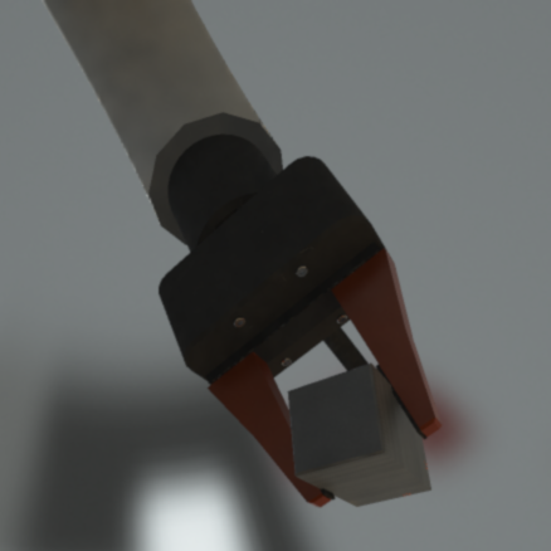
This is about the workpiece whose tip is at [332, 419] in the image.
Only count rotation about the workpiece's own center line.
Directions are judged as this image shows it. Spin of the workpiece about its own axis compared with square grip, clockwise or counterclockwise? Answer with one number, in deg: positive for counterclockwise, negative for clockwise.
-20
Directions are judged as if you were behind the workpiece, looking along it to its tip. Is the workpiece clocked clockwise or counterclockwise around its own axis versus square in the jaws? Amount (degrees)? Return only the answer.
Counterclockwise, 20°
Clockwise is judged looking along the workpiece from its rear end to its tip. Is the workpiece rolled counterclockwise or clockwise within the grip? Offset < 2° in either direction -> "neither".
Counterclockwise
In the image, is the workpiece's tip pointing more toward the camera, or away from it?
Toward
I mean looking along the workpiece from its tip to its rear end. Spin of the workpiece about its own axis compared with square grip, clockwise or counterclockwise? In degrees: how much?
Clockwise, 20°
